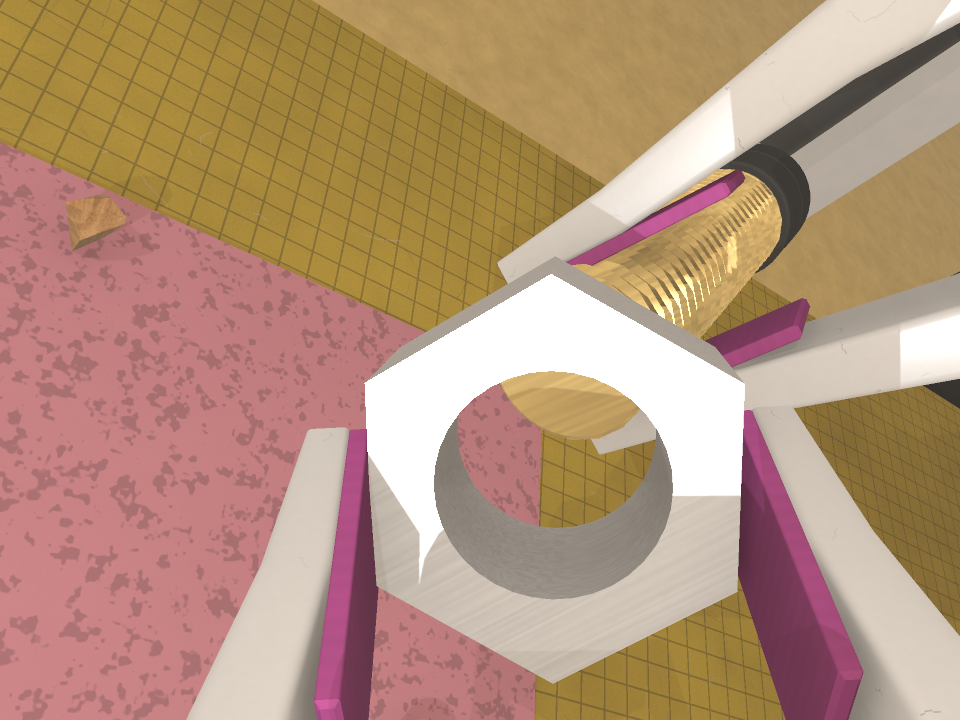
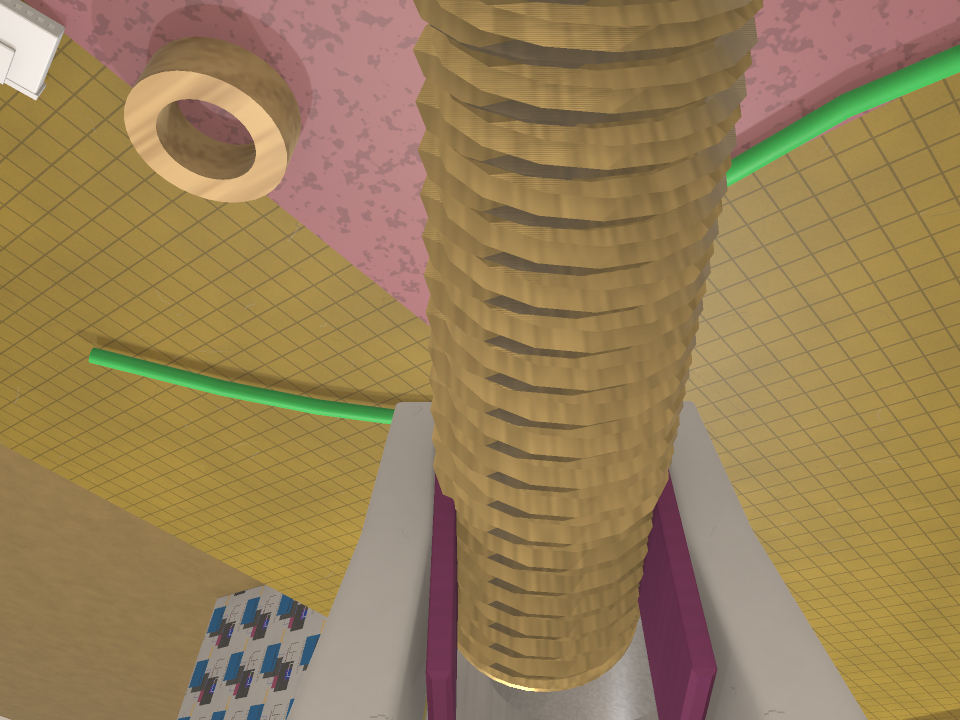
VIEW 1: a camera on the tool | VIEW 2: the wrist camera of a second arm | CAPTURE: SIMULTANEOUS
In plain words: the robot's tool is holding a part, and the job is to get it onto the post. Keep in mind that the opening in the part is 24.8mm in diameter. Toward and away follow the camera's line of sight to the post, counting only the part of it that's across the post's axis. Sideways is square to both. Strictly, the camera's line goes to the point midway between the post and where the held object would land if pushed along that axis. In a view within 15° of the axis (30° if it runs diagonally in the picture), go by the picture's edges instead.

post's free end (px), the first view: [566, 362]
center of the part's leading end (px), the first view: [555, 434]
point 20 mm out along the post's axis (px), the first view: [502, 418]
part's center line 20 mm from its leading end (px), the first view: [552, 486]
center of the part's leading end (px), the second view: [583, 659]
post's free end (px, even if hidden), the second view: [540, 604]
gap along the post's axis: 11.7 mm
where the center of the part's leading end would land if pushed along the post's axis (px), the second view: [590, 606]
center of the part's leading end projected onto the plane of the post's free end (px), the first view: [589, 400]

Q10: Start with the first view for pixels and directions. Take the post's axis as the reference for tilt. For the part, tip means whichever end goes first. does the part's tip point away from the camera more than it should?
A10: yes

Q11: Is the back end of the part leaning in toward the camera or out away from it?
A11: toward

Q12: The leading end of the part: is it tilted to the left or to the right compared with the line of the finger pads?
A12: right

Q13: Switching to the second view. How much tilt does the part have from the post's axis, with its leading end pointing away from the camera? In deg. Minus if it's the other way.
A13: 23
